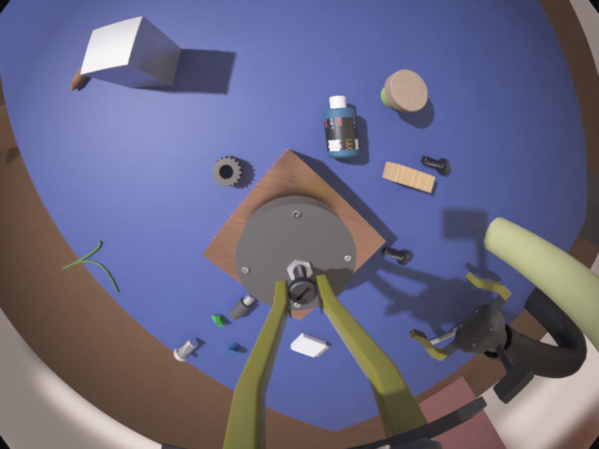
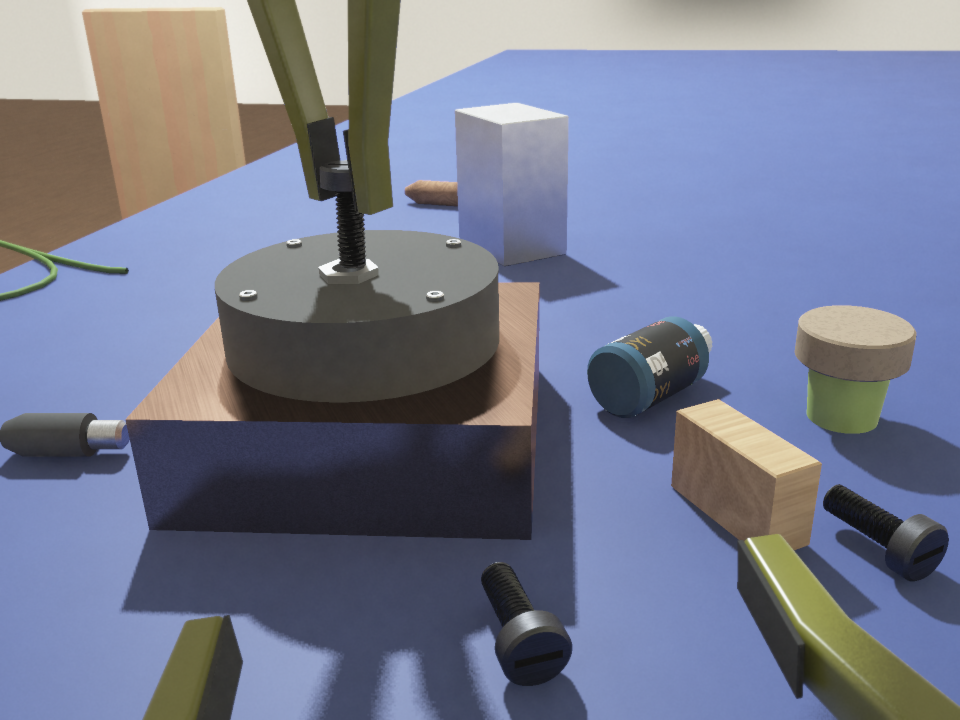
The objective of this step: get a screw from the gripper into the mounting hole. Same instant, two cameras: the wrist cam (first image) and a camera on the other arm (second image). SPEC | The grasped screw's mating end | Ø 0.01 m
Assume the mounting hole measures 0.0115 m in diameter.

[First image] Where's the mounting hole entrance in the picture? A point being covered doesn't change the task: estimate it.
[299, 271]
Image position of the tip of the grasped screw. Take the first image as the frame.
[299, 269]
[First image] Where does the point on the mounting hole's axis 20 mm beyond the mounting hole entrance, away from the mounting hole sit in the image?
[302, 285]
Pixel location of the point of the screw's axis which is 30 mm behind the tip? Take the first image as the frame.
[302, 290]
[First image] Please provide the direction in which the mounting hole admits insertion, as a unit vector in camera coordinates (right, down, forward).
[-0.07, -0.34, 0.94]
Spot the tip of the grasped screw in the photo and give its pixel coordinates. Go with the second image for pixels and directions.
[352, 264]
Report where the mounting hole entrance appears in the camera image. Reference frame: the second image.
[348, 267]
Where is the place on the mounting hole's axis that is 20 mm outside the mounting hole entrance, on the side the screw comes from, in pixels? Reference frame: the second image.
[343, 211]
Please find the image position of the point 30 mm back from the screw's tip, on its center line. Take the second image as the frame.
[348, 179]
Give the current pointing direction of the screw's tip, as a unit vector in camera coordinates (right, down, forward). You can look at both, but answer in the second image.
[0.00, 0.92, 0.39]
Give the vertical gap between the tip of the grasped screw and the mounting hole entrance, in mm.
0.4 mm
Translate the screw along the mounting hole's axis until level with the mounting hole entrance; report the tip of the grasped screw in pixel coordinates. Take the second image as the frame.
[352, 265]
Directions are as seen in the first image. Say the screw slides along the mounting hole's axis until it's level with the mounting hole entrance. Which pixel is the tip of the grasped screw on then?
[299, 269]
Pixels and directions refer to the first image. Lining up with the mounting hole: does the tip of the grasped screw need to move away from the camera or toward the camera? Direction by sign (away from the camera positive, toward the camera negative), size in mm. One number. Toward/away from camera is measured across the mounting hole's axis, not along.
+2.0
